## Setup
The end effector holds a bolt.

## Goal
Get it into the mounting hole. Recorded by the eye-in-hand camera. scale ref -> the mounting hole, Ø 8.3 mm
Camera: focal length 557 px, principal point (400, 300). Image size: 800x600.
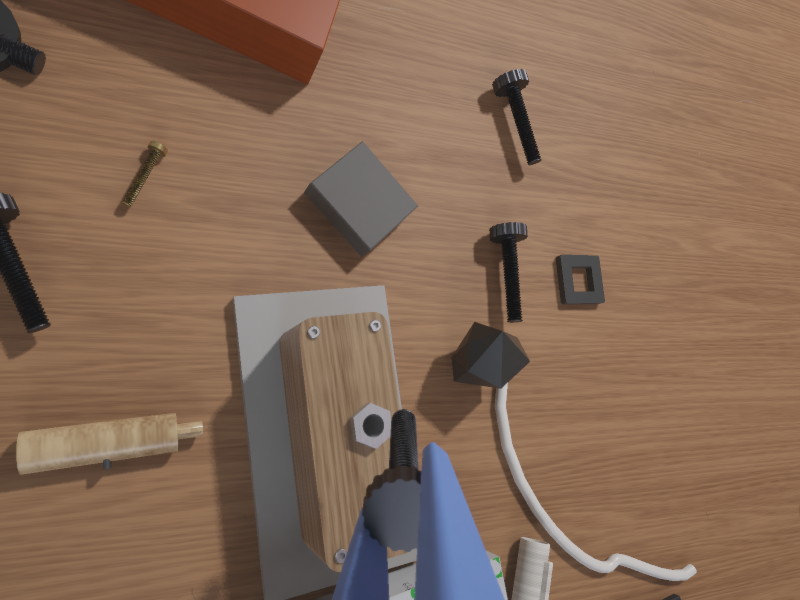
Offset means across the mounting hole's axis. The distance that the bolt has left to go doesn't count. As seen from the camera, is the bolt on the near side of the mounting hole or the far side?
near
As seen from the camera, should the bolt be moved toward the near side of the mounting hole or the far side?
far
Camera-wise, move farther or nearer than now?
Farther
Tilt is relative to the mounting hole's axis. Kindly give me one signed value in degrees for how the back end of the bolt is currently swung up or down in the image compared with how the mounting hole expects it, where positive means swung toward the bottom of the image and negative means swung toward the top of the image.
+27°
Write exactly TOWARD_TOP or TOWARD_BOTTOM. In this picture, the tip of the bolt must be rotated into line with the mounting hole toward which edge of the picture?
TOWARD_BOTTOM
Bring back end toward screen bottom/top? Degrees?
Toward screen top, 27°
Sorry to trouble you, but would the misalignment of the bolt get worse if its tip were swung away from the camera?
Yes
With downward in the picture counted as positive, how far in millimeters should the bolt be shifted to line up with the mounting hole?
+2.6 mm
